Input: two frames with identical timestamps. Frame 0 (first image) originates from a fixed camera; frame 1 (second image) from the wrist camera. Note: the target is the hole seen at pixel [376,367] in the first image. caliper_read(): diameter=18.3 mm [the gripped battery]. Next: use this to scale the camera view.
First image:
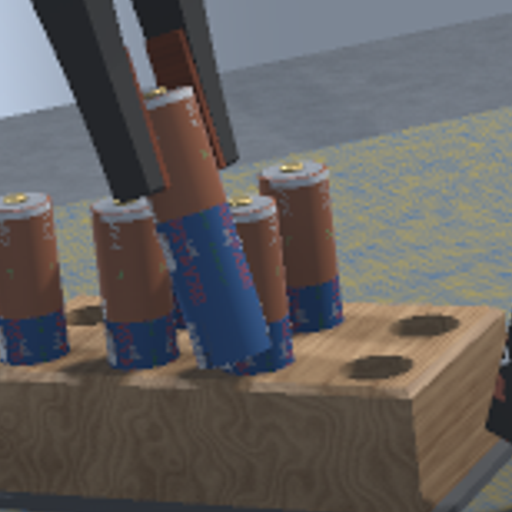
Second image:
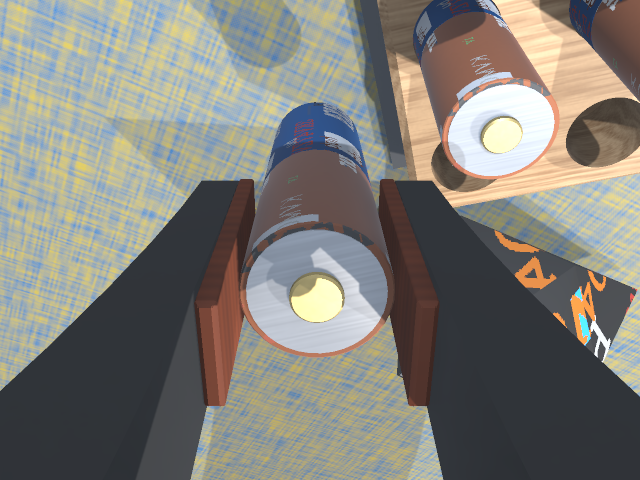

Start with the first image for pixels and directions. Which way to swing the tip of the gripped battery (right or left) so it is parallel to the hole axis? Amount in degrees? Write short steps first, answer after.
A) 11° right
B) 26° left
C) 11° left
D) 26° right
Tip at (236, 358)
50 mm back along its center line: (173, 156)
If it were straight, that would be at (212, 153)
The difference has a component of 40.8 px left
At about 4.22 px/mm, that's 40.8 / 4.22 = 9.7 mm
Its back end leans asin(9.7 / 50) = 11° that way, so its tip points right
=> C
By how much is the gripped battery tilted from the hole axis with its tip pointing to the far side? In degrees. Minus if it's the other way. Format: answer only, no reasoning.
-11
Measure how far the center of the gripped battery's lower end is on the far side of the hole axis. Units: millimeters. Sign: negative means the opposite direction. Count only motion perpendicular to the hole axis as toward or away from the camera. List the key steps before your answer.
The first image: tip at (236, 358), hole at (376, 367)
The second image: tip at (316, 144), hole at (469, 160)
Let g be the gap along the axis, d the offset away from the first image's camera, and s the offset to the right in the first image
s ≈ -33.3 mm
In the first image it looks 5.5 mm out along the axis: 0.95 g + 0.31 d + 0.01 s = 5.5
In the second image it looks -29.1 mm across the axis (right is positive): 0.97 d + 0.26 s = -29.1
Solving: g = 13.0 mm, d = -21.1 mm
=> -21.1
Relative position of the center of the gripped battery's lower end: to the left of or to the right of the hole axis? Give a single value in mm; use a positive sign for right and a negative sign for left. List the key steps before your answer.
Tip at (236, 358), hole at (376, 367)
Gap along the axis ≈ 13.0 mm
Pushed straight in, it lands at (242, 410)
Its miss has a component of 137.6 px left
Scale that way ≈ 4.14 px/mm
Offset = 137.6 / 4.14 = 33.2 mm
=> -33.2
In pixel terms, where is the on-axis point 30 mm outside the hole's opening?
(363, 249)
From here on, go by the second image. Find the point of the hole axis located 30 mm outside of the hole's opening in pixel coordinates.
(496, 238)
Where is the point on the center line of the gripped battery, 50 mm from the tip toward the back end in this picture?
(316, 240)
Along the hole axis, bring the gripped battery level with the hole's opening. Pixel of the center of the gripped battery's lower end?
(317, 115)
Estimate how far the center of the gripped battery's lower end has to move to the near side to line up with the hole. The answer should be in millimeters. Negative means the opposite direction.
-20.3
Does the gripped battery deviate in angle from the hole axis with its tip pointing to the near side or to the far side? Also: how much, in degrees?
far side, 15°
